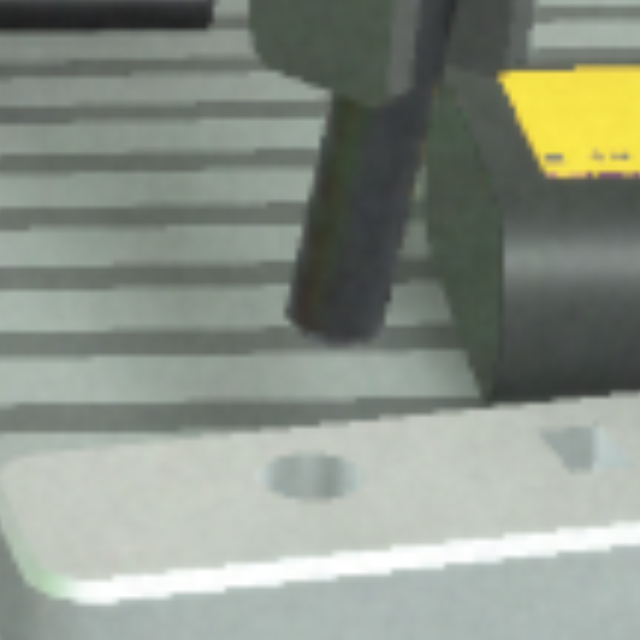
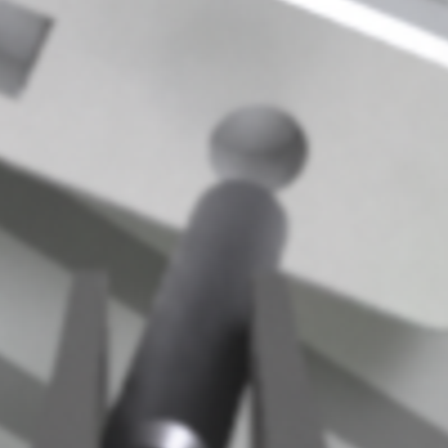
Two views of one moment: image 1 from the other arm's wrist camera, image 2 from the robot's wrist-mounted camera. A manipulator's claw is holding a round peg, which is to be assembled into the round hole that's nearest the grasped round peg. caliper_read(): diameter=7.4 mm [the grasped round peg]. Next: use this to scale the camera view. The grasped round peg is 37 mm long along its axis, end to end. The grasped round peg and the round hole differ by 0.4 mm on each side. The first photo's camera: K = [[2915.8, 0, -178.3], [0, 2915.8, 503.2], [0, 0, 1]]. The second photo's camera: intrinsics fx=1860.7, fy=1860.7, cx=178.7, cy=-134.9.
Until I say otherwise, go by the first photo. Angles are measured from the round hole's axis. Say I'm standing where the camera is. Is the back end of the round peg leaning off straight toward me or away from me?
Away

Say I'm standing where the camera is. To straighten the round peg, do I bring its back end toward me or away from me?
Toward

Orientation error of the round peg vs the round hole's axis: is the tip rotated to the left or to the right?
left

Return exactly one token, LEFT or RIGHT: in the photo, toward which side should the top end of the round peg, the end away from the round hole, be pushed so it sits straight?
LEFT

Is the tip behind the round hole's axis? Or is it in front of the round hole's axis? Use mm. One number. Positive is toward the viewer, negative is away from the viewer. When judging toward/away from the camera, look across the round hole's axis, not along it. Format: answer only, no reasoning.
-1.4

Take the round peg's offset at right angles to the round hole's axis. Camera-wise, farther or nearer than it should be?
Farther
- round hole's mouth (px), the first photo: (311, 476)
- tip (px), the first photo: (330, 334)
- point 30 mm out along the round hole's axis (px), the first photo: (324, 98)
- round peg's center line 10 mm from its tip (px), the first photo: (358, 207)
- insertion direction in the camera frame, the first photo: [0.04, 0.90, 0.44]
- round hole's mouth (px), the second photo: (258, 150)
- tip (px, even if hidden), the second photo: (241, 220)
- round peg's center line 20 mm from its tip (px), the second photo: (198, 346)
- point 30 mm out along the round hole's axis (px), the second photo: (277, 351)
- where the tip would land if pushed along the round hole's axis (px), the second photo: (236, 155)
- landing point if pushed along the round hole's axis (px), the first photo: (326, 469)
